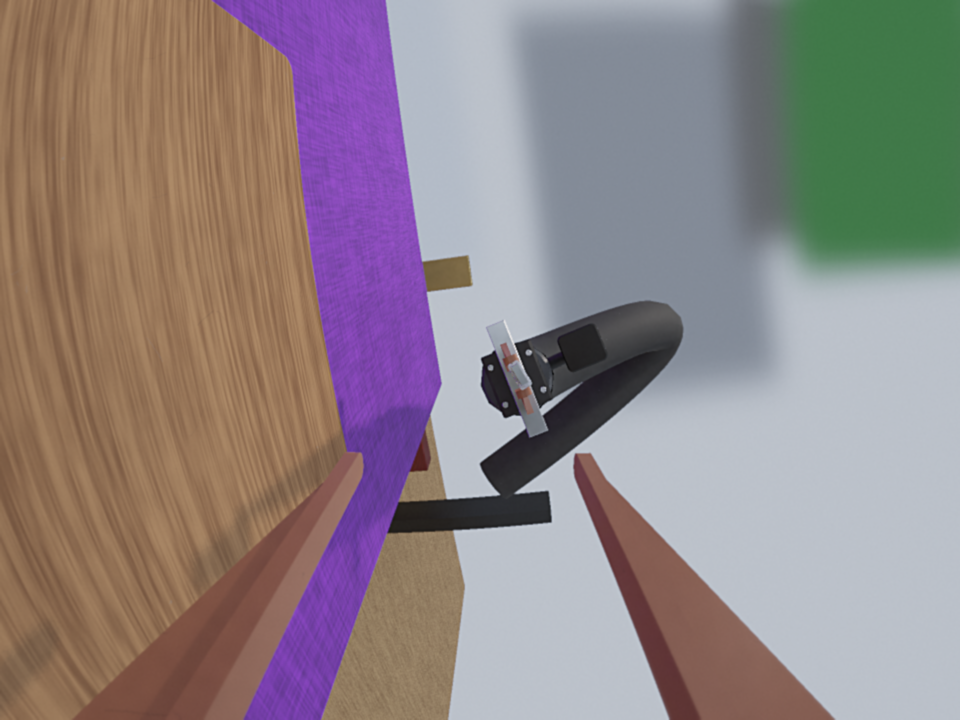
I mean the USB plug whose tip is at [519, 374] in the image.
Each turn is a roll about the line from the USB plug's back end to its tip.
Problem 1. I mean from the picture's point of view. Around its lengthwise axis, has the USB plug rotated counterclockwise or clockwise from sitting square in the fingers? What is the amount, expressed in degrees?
Counterclockwise, 10 degrees
